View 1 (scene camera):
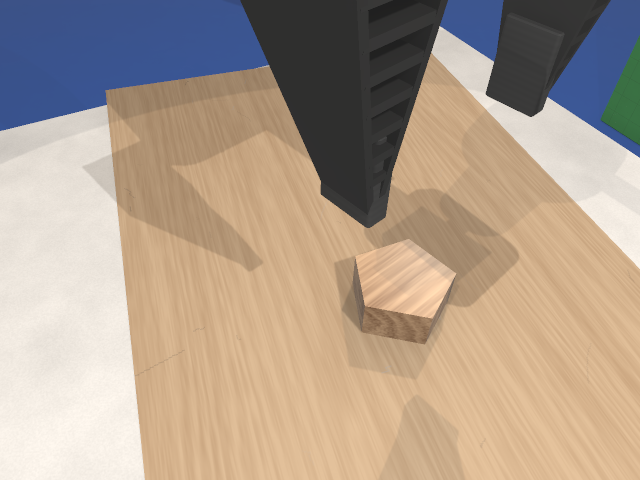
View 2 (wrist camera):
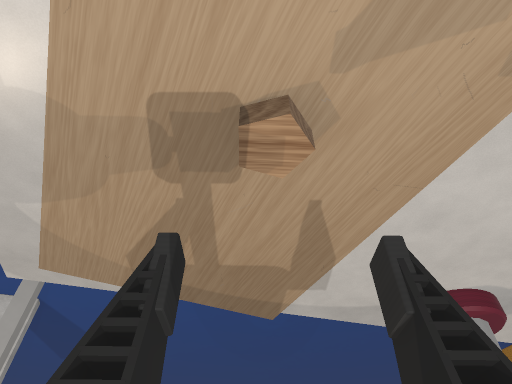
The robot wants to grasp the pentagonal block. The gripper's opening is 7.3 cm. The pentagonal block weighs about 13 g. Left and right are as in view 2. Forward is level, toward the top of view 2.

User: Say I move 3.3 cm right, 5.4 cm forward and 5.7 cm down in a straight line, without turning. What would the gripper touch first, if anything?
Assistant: Nothing
